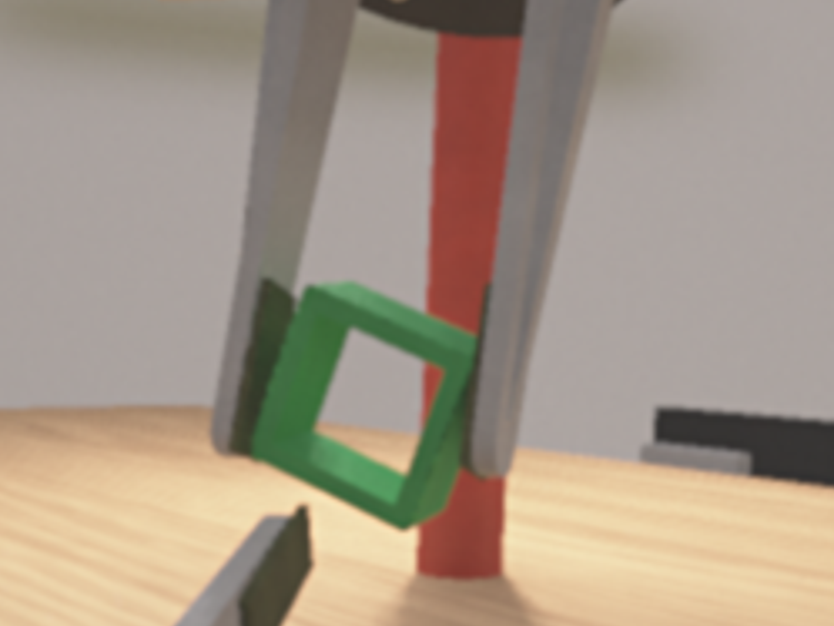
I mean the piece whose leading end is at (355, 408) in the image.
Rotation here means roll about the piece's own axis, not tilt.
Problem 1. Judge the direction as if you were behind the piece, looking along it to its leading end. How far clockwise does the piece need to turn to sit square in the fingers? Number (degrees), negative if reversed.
21

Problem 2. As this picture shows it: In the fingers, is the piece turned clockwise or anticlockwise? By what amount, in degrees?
Clockwise, 21°

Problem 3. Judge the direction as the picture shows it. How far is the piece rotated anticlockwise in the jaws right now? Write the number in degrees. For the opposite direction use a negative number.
-21

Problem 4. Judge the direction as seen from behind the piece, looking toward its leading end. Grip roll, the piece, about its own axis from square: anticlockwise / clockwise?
Anticlockwise
